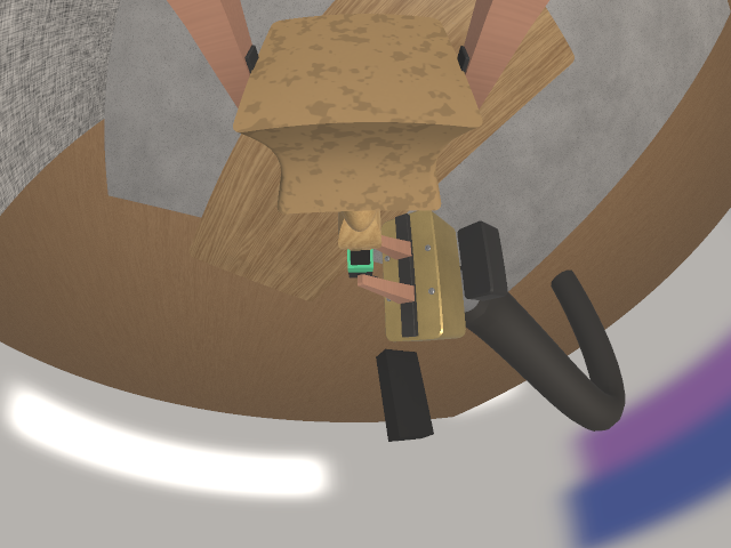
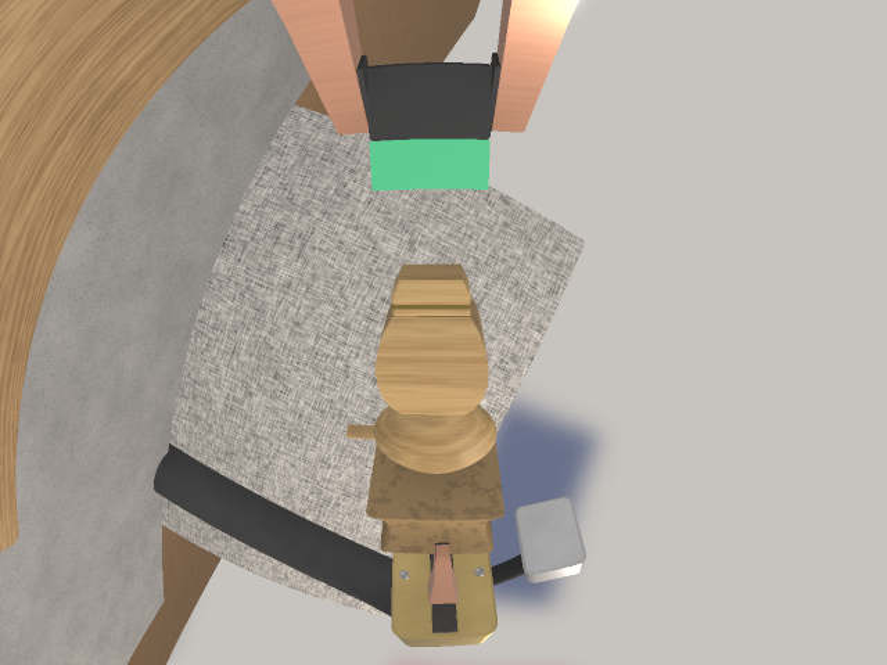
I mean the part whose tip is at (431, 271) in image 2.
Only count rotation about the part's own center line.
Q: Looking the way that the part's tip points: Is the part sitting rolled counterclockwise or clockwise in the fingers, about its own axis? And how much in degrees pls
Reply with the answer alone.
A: Counterclockwise, 3°

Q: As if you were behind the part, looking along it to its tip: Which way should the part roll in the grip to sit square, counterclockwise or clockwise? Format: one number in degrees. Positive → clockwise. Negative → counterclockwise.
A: +3

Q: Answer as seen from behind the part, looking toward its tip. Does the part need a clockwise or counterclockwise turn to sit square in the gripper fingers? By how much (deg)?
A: Clockwise, 3°
